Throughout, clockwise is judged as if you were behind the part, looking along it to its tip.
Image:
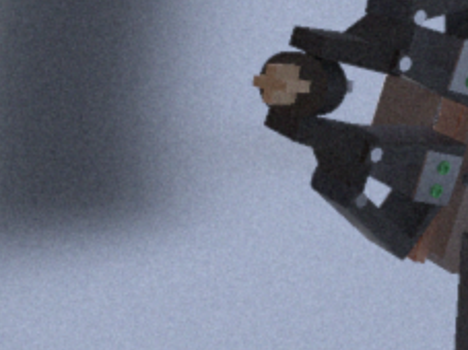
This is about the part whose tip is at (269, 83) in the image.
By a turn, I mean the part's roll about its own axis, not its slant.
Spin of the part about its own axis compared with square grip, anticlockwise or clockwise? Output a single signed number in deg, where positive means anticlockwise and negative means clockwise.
-9
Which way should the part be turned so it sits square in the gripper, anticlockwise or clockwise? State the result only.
Anticlockwise
